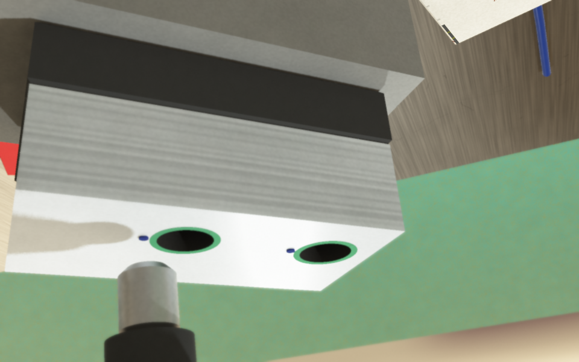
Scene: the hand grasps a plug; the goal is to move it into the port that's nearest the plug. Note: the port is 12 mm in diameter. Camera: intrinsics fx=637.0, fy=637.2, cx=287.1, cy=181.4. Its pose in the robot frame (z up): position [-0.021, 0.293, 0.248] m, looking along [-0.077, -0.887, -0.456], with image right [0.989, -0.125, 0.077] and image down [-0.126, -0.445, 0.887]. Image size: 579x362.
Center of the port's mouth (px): (185, 240)
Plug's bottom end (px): (146, 268)
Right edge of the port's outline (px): (214, 240)
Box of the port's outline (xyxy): [156, 229, 214, 251]
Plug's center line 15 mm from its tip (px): (150, 344)
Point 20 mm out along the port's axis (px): (185, 335)
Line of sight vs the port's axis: 68 deg
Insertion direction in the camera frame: [-0.08, -0.89, 0.46]
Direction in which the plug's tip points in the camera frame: [-0.14, -0.88, 0.45]
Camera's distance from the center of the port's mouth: 13.7 cm
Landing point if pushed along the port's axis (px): (147, 230)
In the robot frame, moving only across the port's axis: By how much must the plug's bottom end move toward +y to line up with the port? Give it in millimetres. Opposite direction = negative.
-7.5
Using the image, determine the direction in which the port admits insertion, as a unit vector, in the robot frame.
[0.00, 0.00, -1.00]
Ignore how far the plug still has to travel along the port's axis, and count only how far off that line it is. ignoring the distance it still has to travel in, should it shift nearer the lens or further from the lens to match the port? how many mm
further from the lens, 5.5 mm
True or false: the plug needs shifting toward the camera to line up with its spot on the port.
False
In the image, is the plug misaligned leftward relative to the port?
Yes
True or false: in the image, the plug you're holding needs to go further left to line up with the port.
False
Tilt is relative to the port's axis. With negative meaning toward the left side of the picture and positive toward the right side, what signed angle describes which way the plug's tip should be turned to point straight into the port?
+4°
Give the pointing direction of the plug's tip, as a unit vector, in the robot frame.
[-0.06, 0.01, -1.00]
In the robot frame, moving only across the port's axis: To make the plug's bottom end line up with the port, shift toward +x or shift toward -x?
+x
